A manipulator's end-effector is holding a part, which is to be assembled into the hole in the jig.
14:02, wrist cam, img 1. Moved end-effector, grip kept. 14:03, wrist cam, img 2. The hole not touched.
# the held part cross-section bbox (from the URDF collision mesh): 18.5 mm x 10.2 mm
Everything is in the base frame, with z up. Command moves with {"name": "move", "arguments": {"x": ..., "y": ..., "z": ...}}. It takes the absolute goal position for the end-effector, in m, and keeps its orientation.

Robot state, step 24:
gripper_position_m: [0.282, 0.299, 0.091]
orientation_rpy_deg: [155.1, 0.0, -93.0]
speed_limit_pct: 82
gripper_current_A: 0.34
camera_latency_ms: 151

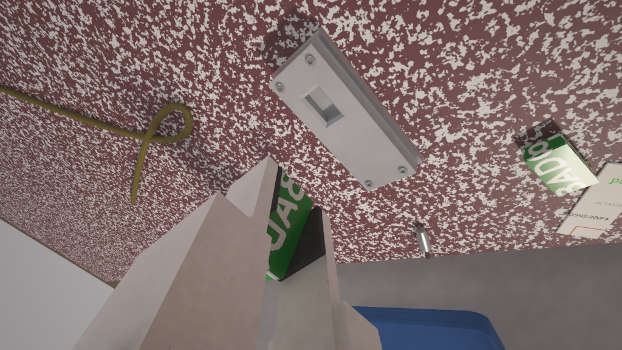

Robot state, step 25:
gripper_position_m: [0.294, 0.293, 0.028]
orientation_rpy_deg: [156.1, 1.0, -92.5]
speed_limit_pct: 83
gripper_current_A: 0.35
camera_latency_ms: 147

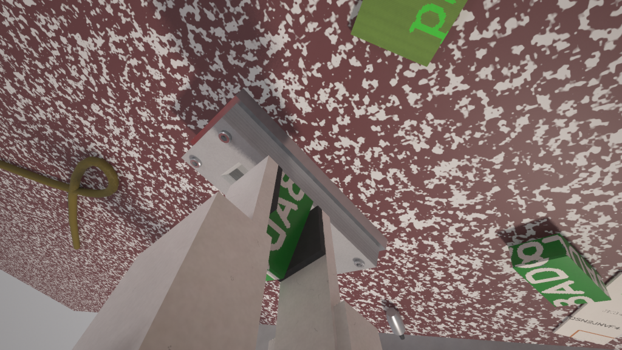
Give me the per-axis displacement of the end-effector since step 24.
[0.012, -0.006, -0.063]
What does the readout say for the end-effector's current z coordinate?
0.028
